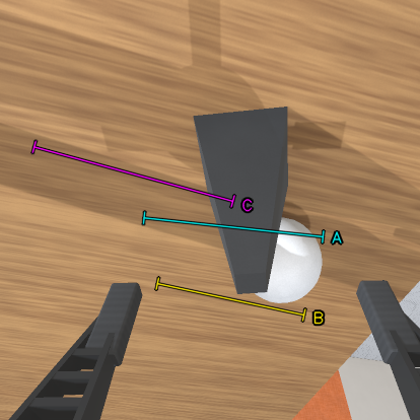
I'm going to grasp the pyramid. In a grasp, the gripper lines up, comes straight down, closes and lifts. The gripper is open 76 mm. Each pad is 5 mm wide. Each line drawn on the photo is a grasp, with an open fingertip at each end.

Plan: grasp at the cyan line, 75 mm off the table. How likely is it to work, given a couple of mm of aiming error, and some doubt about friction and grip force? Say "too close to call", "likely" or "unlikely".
likely
